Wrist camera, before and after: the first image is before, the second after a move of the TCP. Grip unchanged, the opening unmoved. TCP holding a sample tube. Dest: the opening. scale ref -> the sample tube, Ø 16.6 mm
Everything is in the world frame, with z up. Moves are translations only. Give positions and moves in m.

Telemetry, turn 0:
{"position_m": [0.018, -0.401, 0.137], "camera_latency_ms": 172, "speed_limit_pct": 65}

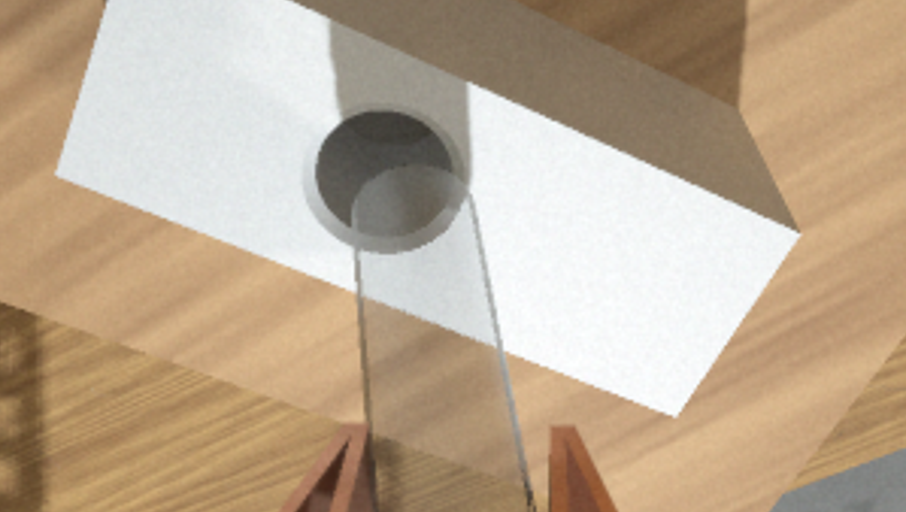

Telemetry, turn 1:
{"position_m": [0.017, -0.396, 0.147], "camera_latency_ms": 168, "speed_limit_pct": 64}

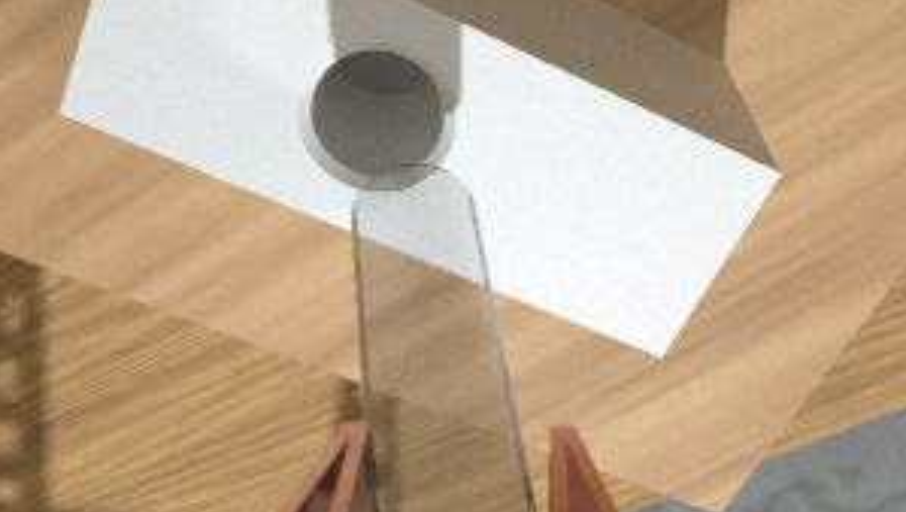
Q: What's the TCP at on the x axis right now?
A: 0.017

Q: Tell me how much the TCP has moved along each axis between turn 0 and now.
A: [-0.001, 0.005, 0.010]

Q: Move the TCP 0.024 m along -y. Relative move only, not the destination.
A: [0.000, -0.024, 0.000]
